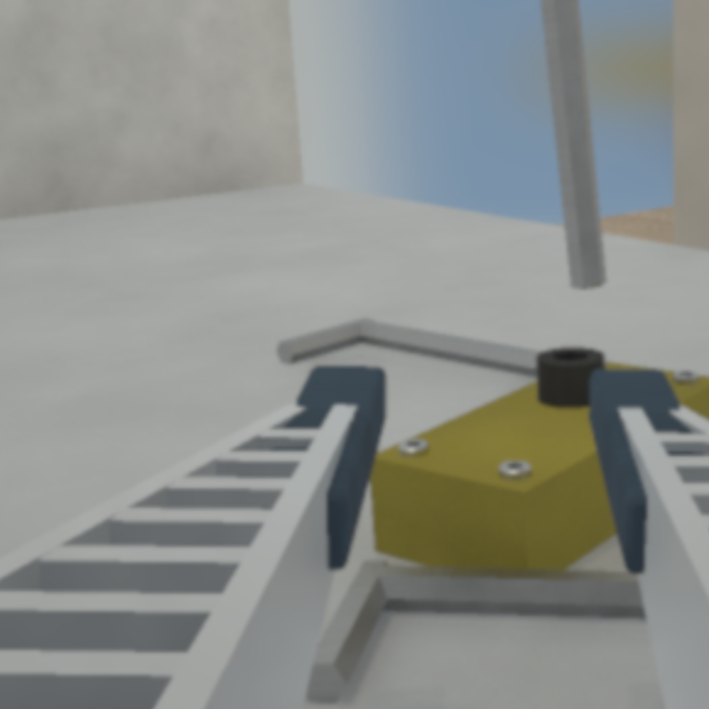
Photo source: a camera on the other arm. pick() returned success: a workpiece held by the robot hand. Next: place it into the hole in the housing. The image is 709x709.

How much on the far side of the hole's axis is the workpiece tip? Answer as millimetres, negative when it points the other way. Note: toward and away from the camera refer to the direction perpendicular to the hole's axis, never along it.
1.5
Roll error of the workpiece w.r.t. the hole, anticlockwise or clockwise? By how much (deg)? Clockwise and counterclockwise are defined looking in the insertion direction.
Hard to tell from this view: probably between 37 degrees clockwise and 6 degrees clockwise. I'd look again from closer, or from another side.
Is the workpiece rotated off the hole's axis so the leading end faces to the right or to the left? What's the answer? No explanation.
Right
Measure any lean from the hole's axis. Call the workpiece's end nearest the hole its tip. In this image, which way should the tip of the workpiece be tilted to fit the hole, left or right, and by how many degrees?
Left, 5 degrees
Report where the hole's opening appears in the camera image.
(570, 356)
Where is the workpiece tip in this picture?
(589, 286)
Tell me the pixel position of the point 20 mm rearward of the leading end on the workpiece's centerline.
(578, 179)
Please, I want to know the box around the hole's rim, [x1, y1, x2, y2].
[552, 351, 588, 361]
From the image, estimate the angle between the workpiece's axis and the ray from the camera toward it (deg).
81 degrees
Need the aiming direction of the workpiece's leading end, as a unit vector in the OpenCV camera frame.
[0.12, 0.97, 0.21]
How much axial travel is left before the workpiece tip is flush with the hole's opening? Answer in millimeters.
13.1 mm
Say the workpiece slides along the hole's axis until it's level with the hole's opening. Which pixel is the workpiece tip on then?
(590, 353)
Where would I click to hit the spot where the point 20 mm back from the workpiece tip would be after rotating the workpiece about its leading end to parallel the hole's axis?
(587, 179)
